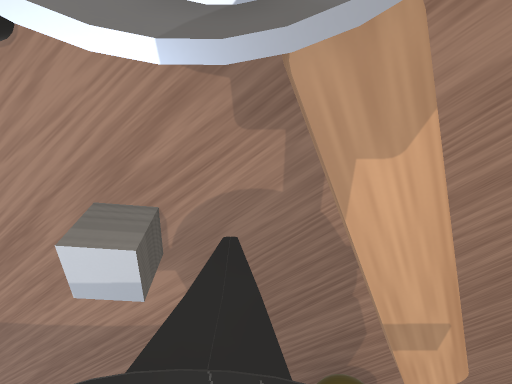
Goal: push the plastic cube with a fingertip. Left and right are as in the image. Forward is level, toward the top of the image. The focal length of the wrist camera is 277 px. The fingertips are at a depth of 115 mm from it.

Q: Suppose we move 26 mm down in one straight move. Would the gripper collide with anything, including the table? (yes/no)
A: yes
